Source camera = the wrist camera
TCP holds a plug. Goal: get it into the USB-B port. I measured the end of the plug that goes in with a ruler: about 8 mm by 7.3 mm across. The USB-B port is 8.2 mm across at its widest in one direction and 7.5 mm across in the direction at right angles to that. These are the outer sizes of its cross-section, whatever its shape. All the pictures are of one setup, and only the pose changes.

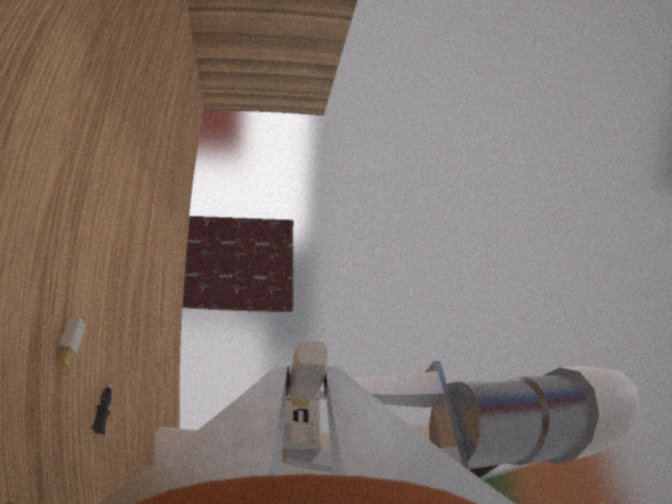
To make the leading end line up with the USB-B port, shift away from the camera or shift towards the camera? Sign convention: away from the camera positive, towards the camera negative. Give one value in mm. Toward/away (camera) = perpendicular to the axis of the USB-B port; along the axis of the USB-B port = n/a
-2.7
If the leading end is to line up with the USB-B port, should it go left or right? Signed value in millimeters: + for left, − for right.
-0.3
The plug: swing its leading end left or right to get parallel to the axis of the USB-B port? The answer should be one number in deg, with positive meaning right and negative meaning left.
8
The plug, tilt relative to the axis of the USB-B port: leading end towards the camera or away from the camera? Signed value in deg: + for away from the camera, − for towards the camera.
0
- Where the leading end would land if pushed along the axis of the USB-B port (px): (300, 410)

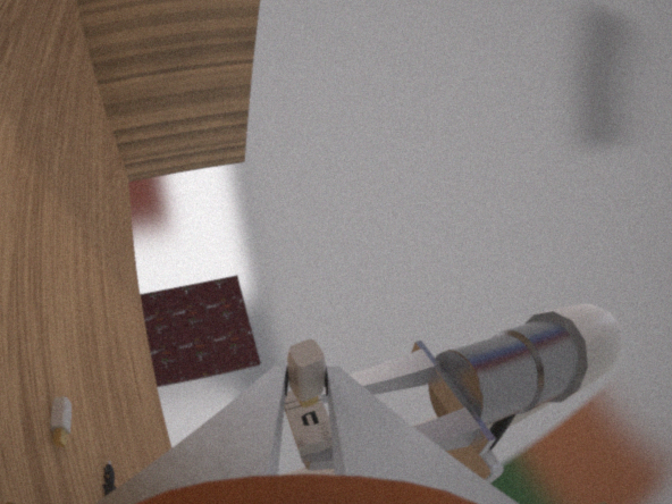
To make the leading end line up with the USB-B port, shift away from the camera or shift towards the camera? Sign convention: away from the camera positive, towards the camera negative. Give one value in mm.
-1.6
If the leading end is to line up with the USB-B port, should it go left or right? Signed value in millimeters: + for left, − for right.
0.5
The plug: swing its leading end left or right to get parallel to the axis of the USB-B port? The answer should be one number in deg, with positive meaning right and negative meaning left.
6
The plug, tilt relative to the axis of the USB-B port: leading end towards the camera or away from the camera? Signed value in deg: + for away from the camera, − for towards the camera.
7
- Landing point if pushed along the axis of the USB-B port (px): (310, 416)

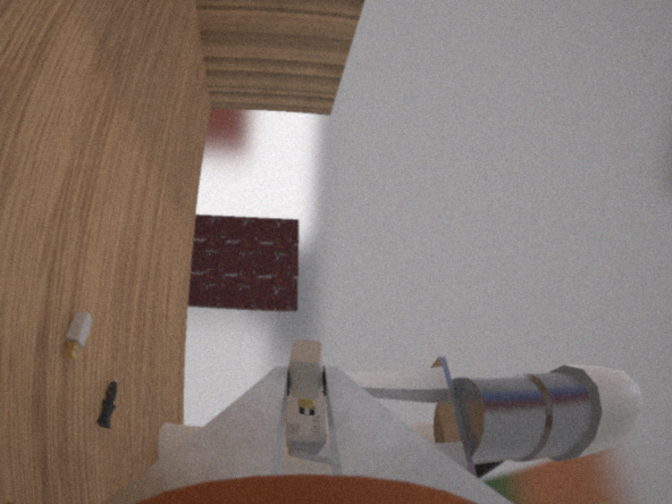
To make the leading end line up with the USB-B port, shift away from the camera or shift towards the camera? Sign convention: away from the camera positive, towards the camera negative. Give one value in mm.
1.8
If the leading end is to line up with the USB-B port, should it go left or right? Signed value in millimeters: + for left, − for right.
-0.1
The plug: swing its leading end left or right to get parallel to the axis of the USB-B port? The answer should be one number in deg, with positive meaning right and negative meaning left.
0
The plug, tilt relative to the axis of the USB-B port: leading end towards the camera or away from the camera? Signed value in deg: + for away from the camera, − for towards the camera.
-2
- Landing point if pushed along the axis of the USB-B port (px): (306, 411)

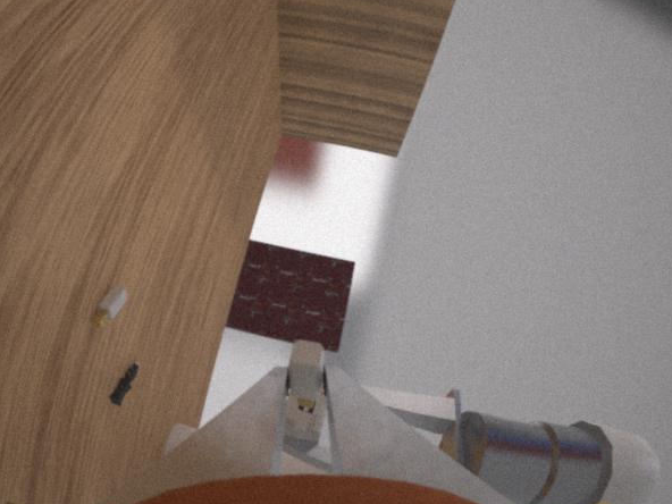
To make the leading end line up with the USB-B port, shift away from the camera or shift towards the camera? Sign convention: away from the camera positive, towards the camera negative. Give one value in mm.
3.3
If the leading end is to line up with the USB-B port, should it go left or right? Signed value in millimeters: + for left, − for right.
-0.4
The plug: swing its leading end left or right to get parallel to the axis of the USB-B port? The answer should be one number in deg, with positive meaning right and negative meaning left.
-2
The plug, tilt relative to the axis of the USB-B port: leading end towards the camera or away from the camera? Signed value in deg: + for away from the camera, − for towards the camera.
6
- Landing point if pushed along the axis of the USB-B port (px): (305, 410)
